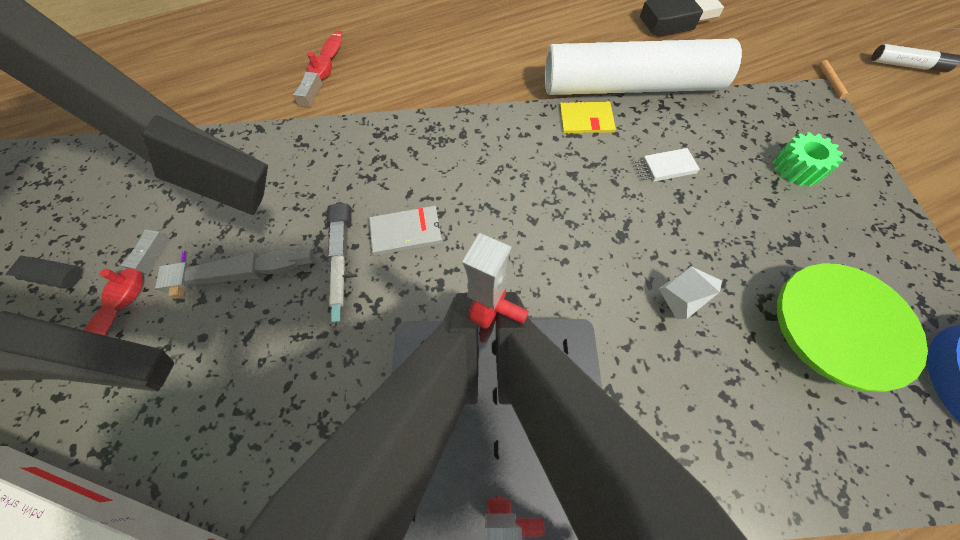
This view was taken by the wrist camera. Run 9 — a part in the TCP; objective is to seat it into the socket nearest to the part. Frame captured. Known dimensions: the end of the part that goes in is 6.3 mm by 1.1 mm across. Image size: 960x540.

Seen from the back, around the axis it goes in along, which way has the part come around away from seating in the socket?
Clockwise

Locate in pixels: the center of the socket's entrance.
[493, 347]

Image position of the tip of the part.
[487, 337]

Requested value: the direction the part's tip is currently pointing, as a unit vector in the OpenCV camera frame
[0.02, 0.43, 0.90]

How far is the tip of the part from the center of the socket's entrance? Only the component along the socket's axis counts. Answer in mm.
Hard to tell from nearly end-on: probably 5 to 24 mm. A look from the side would settle it.

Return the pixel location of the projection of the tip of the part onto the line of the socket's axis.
[494, 335]

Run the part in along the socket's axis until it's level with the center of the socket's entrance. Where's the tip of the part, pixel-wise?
[487, 349]
